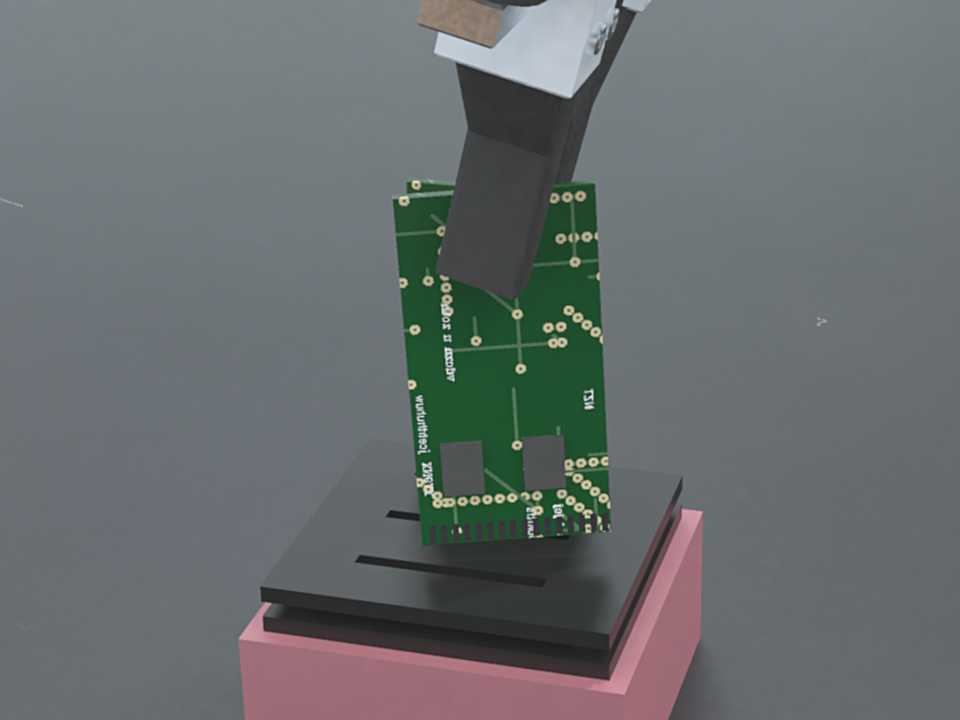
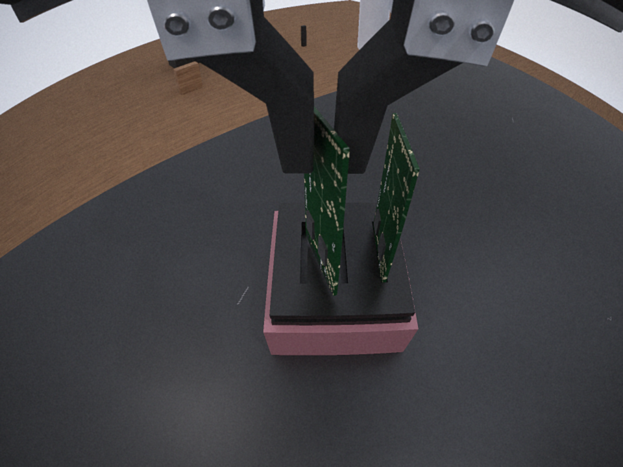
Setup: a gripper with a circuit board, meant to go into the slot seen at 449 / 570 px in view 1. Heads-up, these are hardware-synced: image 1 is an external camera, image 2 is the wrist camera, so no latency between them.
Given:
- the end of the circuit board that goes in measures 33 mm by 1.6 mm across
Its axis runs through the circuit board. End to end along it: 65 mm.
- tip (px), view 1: [516, 537]
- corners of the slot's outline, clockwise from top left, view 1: [359, 554], [547, 579], [542, 587], [354, 562]
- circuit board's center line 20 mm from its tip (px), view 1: [509, 435]
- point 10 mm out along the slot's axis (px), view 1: [448, 520]
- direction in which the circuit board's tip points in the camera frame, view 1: [0.06, 0.91, 0.42]
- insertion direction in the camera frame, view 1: [0.02, 0.90, 0.42]
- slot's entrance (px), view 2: [304, 250]
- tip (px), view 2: [320, 263]
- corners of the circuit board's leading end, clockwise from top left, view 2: [306, 236], [309, 235], [337, 295], [333, 296]
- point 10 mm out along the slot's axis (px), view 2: [303, 235]
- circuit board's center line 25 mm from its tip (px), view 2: [321, 220]
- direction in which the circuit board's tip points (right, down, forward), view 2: [0.01, 0.68, 0.73]
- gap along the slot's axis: 4.3 mm
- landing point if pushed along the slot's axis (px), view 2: [320, 269]
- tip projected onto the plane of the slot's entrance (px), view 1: [517, 558]

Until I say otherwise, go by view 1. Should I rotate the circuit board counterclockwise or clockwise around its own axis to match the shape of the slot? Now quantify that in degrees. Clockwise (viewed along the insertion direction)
19° clockwise

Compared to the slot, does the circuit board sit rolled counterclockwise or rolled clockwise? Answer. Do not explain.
counterclockwise

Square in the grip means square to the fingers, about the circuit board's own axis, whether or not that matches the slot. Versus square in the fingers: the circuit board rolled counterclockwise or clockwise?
counterclockwise

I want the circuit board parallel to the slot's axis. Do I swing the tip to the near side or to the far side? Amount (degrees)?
0°

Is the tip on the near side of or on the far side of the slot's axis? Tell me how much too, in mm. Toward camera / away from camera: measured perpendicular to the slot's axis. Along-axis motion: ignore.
3.6 mm to the far side

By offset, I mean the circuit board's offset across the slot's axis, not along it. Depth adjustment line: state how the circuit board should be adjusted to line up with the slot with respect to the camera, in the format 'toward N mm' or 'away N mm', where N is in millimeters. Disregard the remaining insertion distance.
toward 3.6 mm

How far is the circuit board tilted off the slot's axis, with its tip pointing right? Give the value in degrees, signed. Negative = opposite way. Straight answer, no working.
2

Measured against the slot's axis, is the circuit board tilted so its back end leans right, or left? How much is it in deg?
2° left
